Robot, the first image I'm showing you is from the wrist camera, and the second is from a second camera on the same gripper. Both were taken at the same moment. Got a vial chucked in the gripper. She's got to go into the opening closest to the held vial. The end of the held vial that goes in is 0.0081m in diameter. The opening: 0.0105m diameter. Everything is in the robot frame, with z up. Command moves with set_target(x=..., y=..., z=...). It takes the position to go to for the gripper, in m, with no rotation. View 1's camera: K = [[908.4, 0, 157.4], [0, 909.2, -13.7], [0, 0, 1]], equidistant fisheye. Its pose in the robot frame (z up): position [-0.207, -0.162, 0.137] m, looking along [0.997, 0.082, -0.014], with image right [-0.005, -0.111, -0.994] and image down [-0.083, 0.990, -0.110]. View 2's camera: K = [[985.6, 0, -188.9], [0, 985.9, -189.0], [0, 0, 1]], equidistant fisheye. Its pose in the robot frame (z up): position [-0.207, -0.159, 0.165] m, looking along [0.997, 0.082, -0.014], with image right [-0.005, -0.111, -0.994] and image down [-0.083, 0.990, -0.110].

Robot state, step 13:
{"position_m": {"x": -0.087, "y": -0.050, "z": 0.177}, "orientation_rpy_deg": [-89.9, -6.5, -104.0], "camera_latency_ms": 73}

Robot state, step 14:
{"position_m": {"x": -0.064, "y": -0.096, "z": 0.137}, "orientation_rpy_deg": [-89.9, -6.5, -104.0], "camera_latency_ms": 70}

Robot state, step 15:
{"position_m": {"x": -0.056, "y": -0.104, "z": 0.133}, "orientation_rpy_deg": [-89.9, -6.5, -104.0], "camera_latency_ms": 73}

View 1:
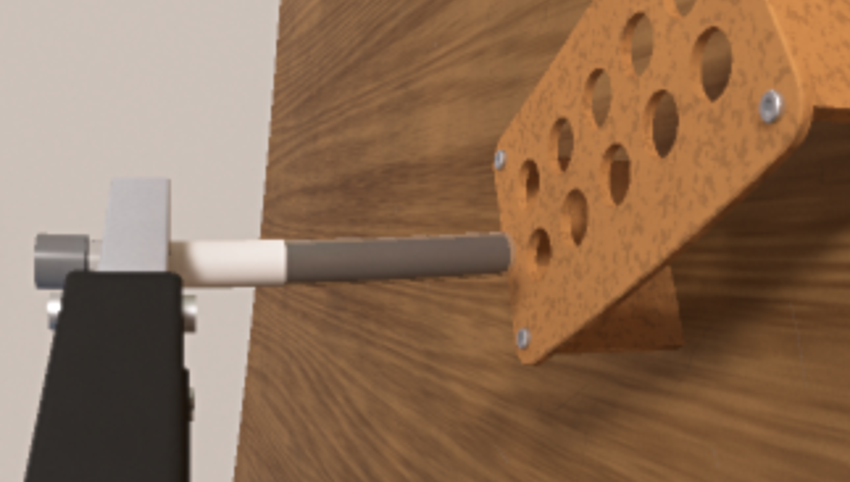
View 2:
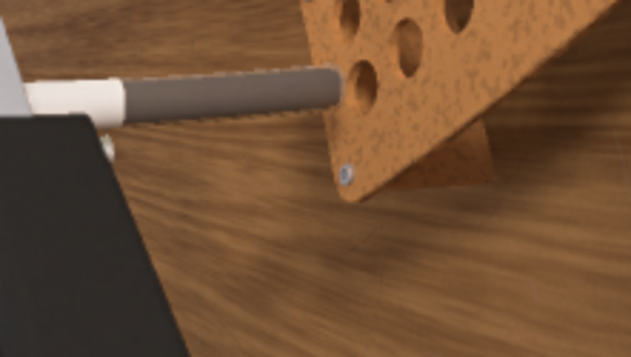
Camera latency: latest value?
73 ms
